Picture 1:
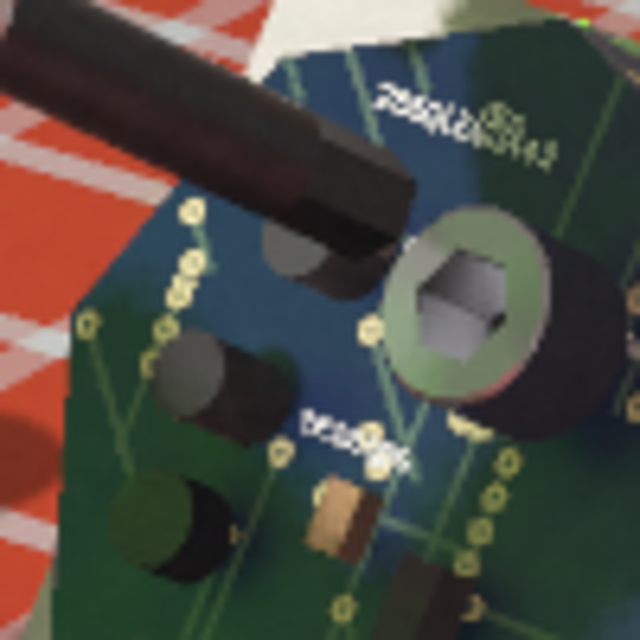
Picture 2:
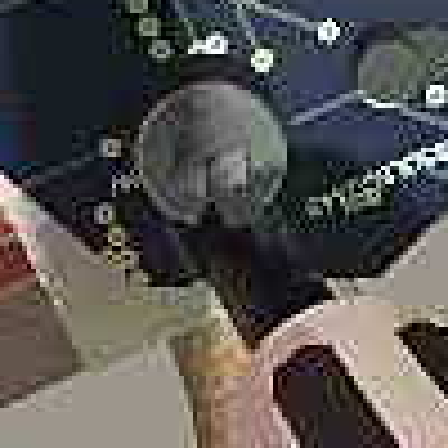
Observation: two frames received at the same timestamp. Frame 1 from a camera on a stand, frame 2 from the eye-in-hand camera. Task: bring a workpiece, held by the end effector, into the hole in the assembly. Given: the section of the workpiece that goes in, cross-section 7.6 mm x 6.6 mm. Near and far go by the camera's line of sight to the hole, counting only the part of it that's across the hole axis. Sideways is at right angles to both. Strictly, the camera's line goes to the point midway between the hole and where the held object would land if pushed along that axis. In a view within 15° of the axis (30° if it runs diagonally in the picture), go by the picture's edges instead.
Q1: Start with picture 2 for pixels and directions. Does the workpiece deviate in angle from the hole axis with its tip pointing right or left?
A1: left
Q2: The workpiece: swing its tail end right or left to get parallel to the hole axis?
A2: left
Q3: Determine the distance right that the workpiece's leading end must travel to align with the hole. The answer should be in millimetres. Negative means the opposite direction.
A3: -1.2
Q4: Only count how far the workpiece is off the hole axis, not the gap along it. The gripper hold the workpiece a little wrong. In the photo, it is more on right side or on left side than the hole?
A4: Right side
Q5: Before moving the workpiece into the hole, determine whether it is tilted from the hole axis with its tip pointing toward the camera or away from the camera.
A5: away
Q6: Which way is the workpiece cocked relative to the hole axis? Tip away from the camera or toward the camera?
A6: away
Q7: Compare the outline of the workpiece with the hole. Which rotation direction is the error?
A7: Clockwise
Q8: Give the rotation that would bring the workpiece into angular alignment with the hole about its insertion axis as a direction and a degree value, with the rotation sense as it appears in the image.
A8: anticlockwise 23 deg
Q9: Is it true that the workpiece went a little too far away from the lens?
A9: Yes
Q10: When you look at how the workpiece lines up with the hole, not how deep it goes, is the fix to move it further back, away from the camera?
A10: No
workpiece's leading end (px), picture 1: (379, 209)
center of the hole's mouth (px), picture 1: (461, 304)
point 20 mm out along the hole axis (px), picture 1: (295, 223)
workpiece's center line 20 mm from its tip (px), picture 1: (172, 108)
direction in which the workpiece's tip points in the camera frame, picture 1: [0.66, 0.18, 0.73]
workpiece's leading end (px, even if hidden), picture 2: (232, 234)
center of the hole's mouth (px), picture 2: (211, 156)
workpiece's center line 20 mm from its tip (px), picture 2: (282, 309)
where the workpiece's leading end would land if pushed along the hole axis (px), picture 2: (227, 186)
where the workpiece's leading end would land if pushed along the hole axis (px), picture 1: (478, 258)
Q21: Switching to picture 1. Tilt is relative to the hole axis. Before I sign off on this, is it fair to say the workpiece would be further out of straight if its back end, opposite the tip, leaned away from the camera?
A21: Yes
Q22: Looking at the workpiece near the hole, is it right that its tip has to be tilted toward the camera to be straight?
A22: No
